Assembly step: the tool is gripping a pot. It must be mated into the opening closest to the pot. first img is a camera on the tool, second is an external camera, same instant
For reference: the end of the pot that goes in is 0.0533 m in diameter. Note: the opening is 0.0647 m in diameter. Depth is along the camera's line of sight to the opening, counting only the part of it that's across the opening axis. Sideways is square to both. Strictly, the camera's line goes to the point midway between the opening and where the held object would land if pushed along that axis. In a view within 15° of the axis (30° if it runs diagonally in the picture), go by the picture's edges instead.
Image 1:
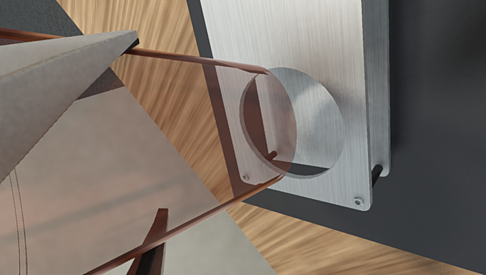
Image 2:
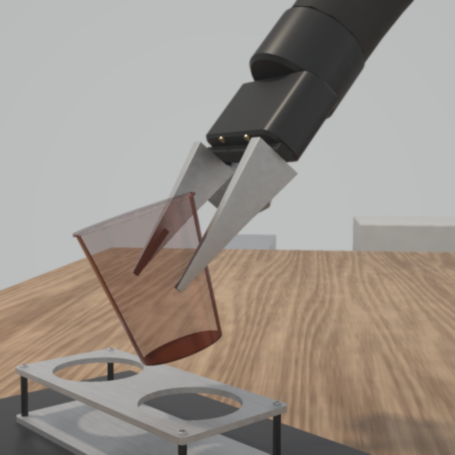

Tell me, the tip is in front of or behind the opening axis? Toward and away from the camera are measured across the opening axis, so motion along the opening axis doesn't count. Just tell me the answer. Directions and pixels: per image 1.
In front

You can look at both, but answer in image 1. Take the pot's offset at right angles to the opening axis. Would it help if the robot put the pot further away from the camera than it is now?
Yes

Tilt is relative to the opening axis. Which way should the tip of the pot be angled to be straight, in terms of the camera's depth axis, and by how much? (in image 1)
Away from the camera, 7°
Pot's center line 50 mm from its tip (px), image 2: (155, 273)
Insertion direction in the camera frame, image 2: [0.00, 1.00, 0.08]

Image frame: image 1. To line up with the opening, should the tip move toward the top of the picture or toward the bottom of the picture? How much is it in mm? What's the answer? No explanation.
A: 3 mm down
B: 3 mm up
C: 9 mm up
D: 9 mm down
D
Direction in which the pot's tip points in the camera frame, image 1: [0.82, -0.16, 0.55]
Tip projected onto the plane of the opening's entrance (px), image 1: (288, 104)
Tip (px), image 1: (253, 126)
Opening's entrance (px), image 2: (190, 402)
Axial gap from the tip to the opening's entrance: 31 mm
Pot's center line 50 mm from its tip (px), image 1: (138, 146)

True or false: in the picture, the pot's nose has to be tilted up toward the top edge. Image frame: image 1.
True

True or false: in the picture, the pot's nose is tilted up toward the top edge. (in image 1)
False
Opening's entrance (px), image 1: (285, 126)
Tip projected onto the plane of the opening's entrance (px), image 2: (182, 396)
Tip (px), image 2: (182, 347)
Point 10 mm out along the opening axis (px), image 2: (190, 386)
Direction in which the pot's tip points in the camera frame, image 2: [0.32, 0.94, 0.10]

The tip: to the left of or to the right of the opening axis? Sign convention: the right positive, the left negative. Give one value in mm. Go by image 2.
-5

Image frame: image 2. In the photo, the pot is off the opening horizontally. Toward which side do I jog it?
The right side

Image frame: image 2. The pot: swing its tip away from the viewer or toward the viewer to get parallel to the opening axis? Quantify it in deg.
0°

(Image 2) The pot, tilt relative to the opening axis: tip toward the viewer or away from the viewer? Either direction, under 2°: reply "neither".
neither
